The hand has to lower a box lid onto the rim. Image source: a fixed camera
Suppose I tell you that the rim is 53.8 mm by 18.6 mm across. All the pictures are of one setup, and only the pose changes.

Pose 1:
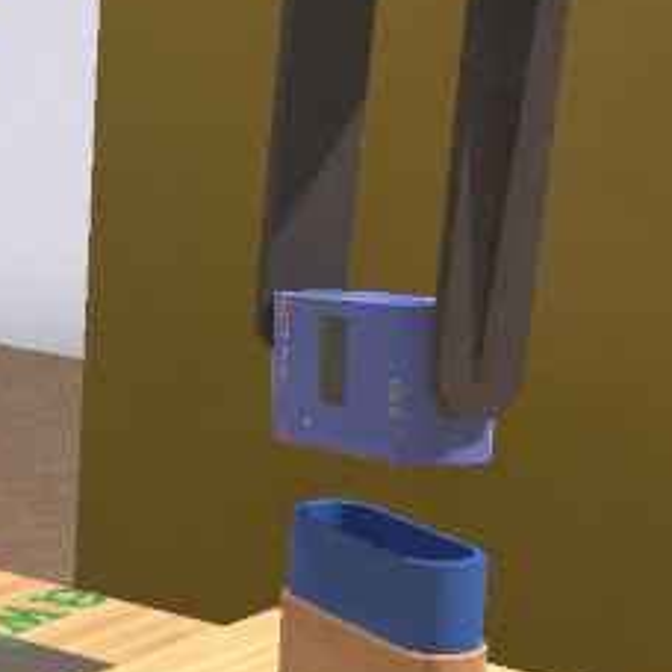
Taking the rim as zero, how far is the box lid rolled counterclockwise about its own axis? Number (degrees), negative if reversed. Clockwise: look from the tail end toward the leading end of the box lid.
-1.6
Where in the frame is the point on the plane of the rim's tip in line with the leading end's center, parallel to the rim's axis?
(372, 538)

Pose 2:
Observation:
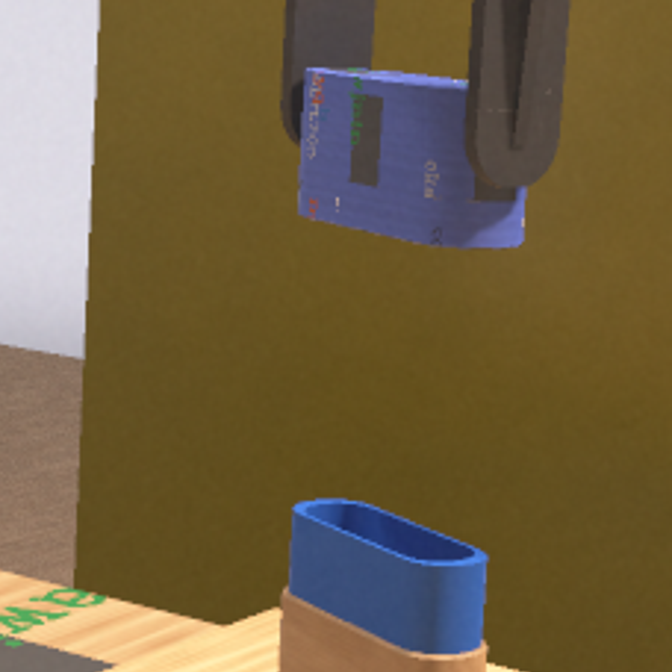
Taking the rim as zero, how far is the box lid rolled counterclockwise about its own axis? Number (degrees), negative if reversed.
0.0
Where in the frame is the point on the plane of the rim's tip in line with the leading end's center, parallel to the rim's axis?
(387, 531)

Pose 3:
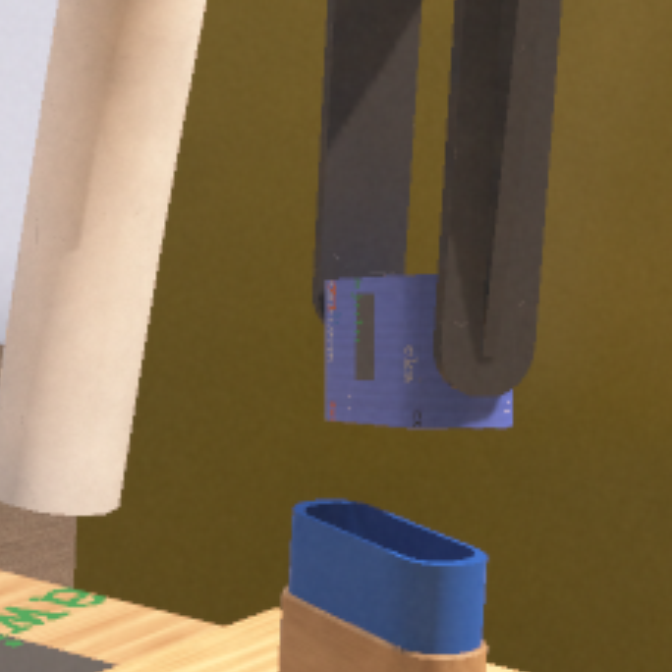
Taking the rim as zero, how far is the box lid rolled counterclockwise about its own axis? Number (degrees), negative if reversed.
-12.7
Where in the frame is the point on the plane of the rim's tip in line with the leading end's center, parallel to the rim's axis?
(409, 522)

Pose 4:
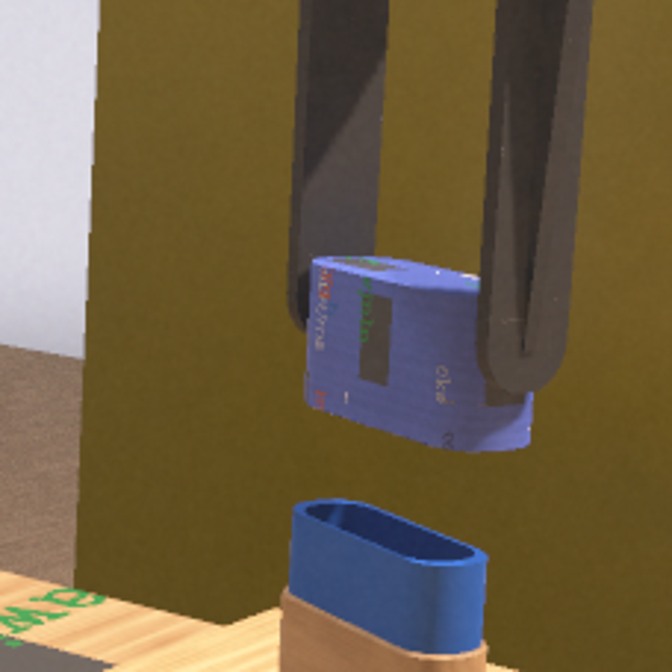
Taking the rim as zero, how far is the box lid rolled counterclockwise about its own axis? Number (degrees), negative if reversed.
1.7
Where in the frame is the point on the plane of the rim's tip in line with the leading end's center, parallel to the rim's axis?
(406, 528)

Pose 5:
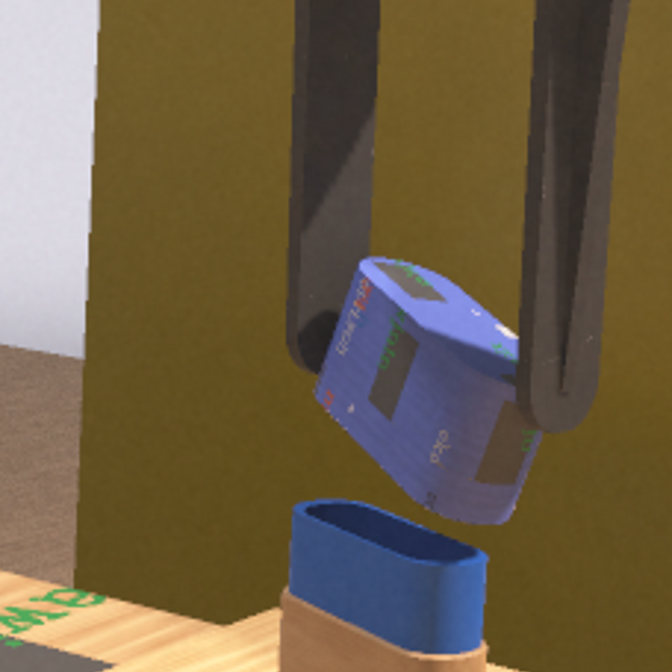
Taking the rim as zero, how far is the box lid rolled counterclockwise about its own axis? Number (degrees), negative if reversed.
-3.0
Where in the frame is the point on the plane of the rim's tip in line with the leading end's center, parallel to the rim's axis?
(404, 528)

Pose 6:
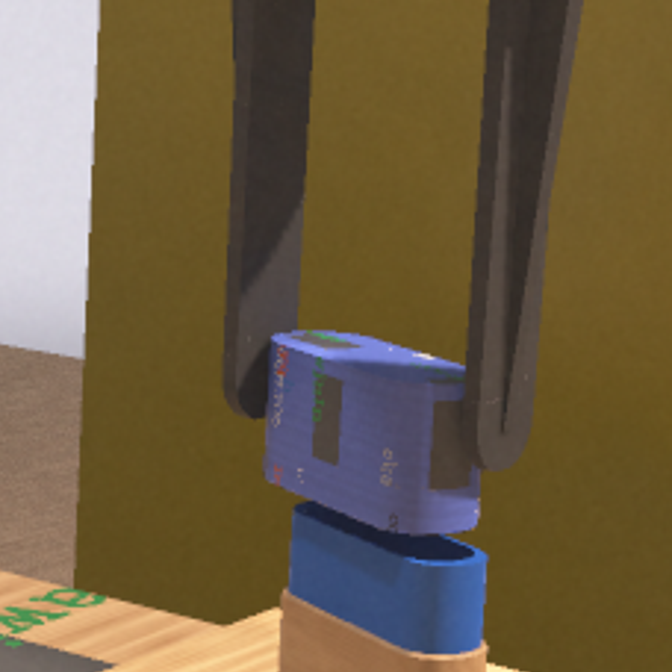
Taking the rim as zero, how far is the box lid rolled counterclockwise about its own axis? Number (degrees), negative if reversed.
-0.7
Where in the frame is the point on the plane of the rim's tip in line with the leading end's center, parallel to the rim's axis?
(365, 522)

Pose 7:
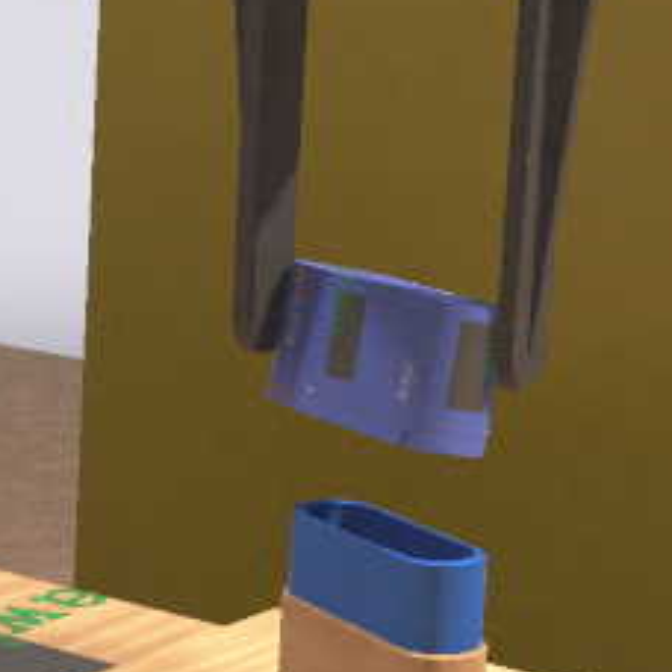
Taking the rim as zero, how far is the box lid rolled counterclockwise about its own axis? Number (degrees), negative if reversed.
1.4
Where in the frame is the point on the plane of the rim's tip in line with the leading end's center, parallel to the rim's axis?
(365, 518)

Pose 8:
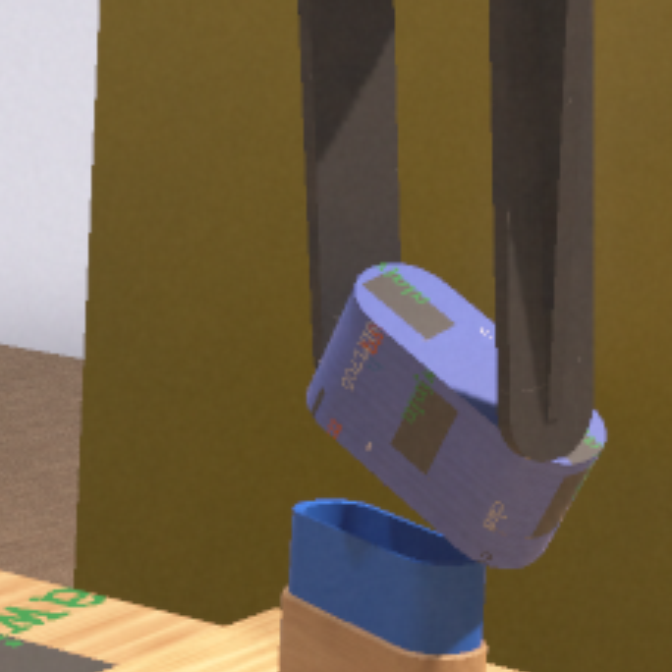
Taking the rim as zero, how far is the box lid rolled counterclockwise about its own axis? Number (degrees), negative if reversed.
19.8
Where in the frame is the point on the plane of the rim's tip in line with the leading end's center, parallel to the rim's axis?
(420, 542)
